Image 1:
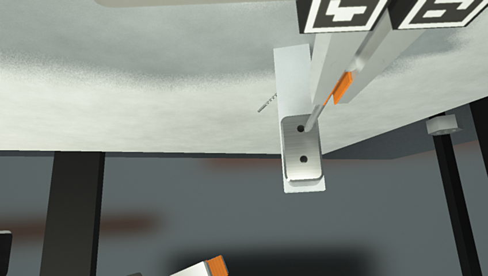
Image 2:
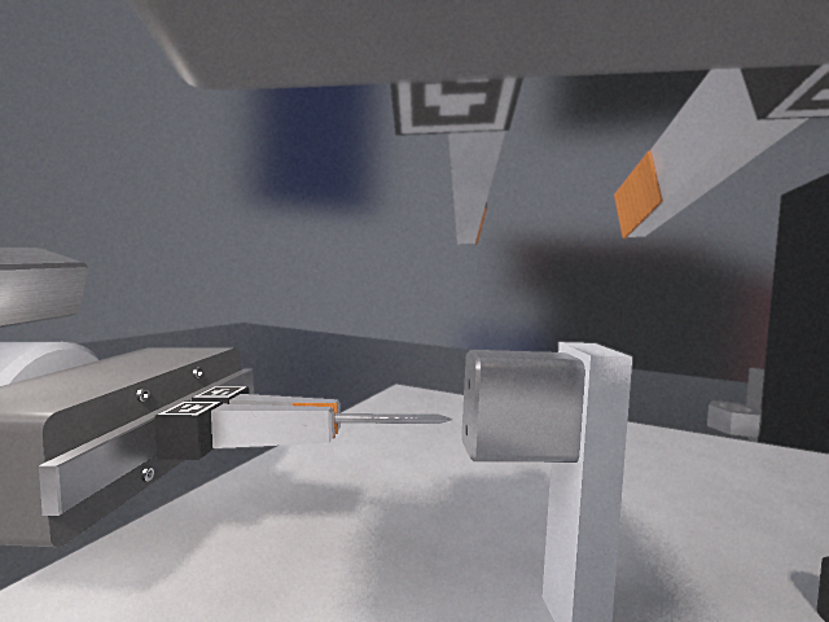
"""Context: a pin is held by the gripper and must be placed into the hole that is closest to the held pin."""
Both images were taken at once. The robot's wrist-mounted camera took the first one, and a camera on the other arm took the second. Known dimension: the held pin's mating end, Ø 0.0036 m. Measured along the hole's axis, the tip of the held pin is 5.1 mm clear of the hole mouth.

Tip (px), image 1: [305, 131]
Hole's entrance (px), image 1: [300, 128]
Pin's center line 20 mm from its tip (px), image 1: [313, 117]
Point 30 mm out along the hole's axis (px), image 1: [300, 111]
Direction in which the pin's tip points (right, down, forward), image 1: [0.02, 0.31, 0.95]
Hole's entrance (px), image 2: [466, 430]
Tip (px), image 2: [452, 419]
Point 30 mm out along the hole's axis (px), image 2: [387, 429]
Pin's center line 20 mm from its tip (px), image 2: [400, 418]
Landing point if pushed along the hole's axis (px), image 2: [465, 419]
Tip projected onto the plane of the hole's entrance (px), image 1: [305, 133]
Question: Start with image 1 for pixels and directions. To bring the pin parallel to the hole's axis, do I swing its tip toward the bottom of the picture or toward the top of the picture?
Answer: Up
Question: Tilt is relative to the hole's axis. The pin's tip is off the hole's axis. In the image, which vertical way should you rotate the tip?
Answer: Up
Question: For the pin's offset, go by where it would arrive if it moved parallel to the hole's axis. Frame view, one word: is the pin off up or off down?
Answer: down
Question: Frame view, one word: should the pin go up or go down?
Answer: up
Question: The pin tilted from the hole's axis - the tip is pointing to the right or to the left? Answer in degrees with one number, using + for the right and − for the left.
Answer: -10
